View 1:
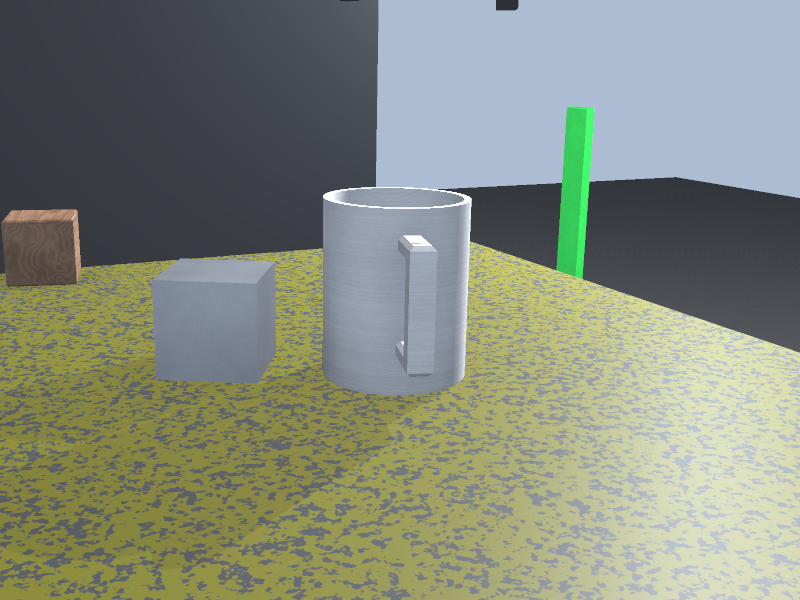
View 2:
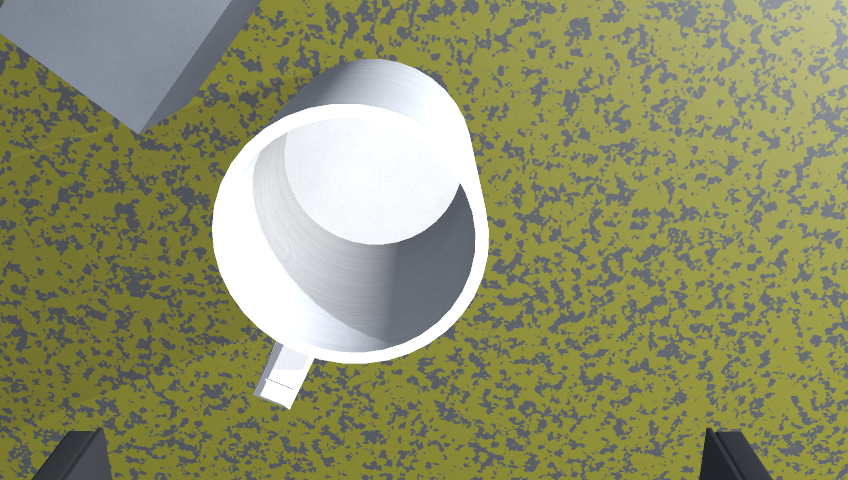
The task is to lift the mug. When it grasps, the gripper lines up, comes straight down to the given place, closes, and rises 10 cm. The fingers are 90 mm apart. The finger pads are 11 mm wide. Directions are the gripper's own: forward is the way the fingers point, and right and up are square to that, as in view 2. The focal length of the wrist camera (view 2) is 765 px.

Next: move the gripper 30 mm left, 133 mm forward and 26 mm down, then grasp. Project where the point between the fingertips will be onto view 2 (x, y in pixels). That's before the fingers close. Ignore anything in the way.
(328, 277)

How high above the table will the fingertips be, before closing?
46 mm

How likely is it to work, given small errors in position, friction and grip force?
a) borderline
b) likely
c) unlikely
b
